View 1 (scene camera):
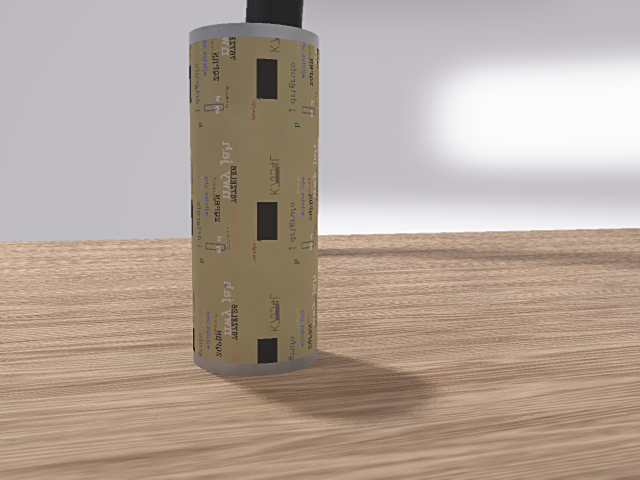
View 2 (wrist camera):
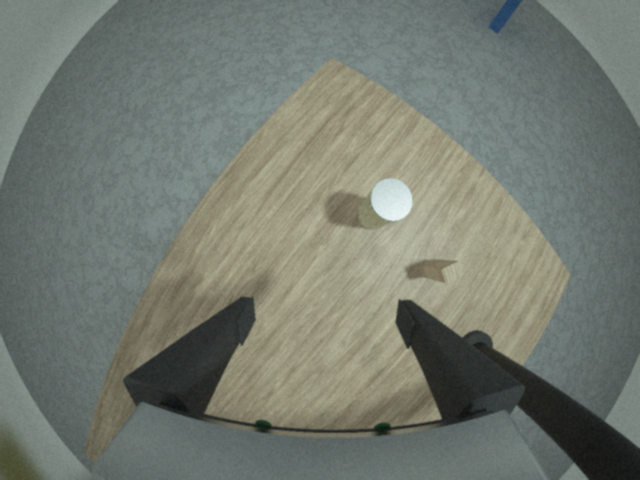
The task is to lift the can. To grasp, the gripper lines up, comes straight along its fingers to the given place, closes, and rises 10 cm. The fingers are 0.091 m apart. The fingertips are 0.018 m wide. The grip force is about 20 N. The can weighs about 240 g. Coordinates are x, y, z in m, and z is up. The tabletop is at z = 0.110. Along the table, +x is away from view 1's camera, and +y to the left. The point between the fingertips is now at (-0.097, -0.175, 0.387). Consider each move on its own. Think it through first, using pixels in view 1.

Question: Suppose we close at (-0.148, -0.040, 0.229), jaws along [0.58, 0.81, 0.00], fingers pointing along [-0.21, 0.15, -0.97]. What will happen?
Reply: Open fingertips: (148, 78) and (319, 56)
Their height above the table: 0.119 m
Way in: clear.
The fingers overlap it by 0.017 m from their tips.
Width at the pads: 0.051 m
Once gripped, the pads press on it about 10° from head-on.
Weight: about 240 g
Center of mass: (255, 201)
The pads can hold that.
Answer: It's held firmly, and lifts cleanly.

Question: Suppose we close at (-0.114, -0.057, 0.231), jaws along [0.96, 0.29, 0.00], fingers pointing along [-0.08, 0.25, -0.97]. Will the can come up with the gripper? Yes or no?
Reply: Open fingertips: (254, 90) and (302, 59)
Their height above the table: 0.121 m
Way in: clear.
The fingers overlap it by 0.016 m from their tips.
Width at the pads: 0.053 m
Once gripped, the pads press on it about 15° from head-on.
Weight: about 240 g
Center of mass: (255, 201)
The pads can hold that.
Answer: Yes

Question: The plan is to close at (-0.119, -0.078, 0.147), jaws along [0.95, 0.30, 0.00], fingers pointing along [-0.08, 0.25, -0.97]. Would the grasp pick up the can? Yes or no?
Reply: Open fingertips: (294, 255) and (358, 285)
Their height above the table: 0.037 m
Way in: clear.
The fingers overlap it by 0.014 m from their tips.
They only catch its edge, so the first finger pushes it aside.
Answer: No

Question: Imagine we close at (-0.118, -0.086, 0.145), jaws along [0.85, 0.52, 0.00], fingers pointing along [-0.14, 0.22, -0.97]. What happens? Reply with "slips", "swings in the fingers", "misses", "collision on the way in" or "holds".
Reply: Open fingertips: (290, 259) and (403, 287)
Their height above the table: 0.035 m
Way in: clear.
Between the pads: nothing. They close 0.004 m to the side of it.
Answer: misses

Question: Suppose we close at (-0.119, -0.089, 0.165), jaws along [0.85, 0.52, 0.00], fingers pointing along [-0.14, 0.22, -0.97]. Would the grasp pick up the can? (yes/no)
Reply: Open fingertips: (295, 221) and (411, 236)
Their height above the table: 0.055 m
Way in: clear.
Between the pads: nothing. They close 0.007 m to the side of it.
Answer: no

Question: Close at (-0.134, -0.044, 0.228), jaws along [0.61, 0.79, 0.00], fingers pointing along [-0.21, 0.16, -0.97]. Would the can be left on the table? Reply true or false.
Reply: Open fingertips: (169, 87) and (329, 68)
Their height above the table: 0.118 m
Way in: clear.
The fingers overlap it by 0.019 m from their tips.
Width at the pads: 0.053 m
Once gripped, the pads press on it head-on.
Weight: about 240 g
Center of mass: (255, 201)
The pads can hold that.
Answer: false
